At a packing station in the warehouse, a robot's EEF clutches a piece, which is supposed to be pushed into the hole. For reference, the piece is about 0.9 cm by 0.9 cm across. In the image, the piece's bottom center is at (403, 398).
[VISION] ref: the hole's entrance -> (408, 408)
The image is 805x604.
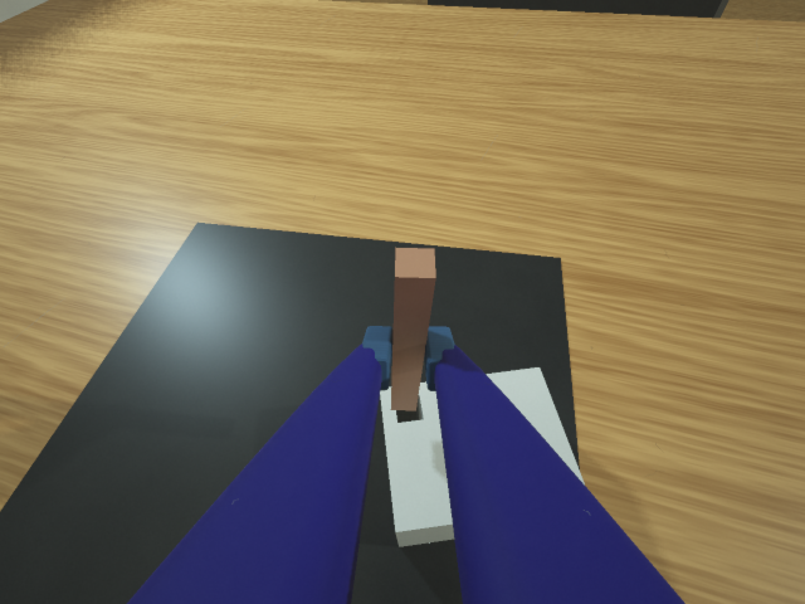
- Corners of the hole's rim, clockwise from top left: (394, 398), (419, 394), (423, 419), (397, 423)
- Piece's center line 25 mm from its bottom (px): (406, 365)
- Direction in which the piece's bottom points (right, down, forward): [-0.01, 0.63, 0.78]
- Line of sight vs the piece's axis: 24 degrees
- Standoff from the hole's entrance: 15.0 mm
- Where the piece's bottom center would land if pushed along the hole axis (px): (404, 414)
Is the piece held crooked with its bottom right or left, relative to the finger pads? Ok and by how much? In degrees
2 degrees left
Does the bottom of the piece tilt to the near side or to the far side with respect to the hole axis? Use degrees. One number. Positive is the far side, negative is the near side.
0
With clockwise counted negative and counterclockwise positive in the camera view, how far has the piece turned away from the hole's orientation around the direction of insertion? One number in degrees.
-9°
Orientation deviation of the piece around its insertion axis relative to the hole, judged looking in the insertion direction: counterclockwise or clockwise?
clockwise
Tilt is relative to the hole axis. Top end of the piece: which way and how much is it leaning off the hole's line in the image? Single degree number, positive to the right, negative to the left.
3°
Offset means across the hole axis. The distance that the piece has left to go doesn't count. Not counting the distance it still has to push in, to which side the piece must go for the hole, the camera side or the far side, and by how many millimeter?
To the far side, 2.2 mm.
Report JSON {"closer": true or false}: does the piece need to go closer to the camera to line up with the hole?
{"closer": false}
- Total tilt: 3 degrees
